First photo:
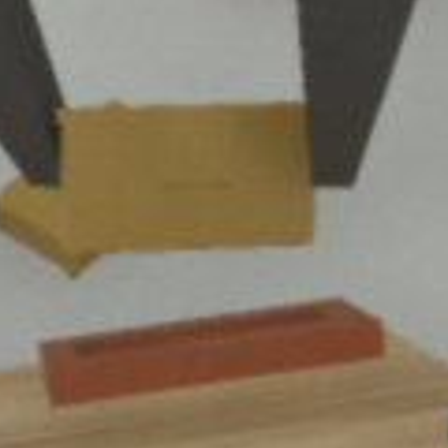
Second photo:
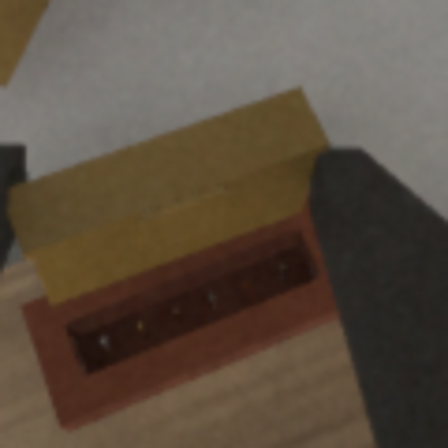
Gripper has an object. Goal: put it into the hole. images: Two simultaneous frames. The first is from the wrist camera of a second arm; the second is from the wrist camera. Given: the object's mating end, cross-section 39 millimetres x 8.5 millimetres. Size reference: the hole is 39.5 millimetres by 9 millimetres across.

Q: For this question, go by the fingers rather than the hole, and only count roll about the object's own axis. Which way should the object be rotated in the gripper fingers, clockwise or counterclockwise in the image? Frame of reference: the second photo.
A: Clockwise
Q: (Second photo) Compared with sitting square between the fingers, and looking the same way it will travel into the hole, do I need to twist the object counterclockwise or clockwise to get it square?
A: clockwise
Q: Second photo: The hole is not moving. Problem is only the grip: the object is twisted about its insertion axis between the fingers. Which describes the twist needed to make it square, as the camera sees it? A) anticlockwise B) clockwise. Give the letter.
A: B
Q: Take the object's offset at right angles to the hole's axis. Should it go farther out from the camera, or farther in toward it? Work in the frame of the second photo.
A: Farther in toward the camera, 7.1 mm.
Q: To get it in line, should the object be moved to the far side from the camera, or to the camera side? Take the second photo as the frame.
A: To the camera side, 7.1 mm.
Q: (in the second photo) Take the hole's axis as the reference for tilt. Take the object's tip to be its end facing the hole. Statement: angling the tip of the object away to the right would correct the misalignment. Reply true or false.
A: true
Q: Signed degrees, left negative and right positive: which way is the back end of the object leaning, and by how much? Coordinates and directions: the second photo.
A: +5.9°
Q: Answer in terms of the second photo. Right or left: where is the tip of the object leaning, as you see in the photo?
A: left
